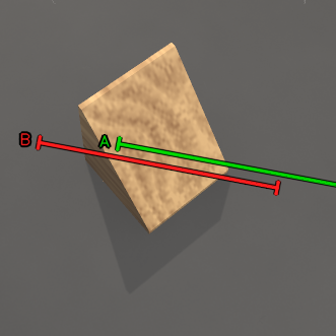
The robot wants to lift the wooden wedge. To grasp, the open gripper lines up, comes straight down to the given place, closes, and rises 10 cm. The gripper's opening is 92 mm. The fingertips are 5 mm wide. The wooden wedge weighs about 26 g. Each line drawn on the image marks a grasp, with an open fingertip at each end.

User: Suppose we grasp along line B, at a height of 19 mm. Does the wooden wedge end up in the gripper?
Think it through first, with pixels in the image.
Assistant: Open fingertips: (39, 142) and (277, 187)
Way in: clear.
The fingers overlap it by 21 mm from their tips.
They meet a corner or a slope.
That's too steep for friction to hold.
Answer: No
